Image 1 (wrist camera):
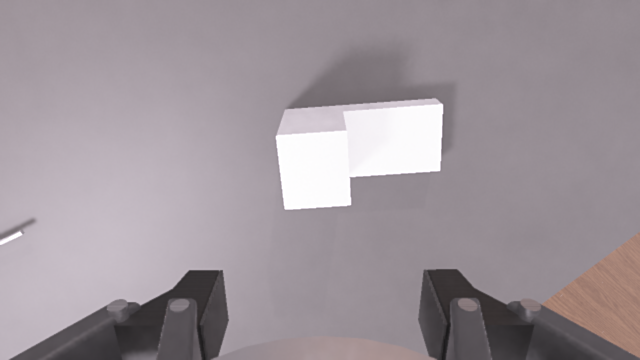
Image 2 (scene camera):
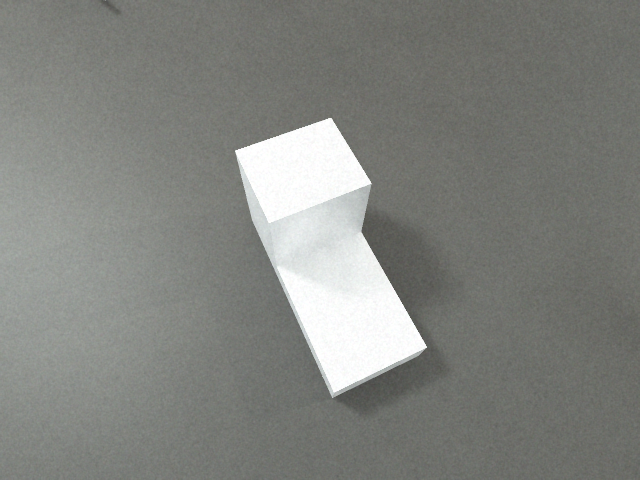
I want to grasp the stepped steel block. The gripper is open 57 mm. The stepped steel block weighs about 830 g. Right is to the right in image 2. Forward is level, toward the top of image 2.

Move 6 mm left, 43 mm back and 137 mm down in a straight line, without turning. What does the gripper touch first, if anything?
The stepped steel block
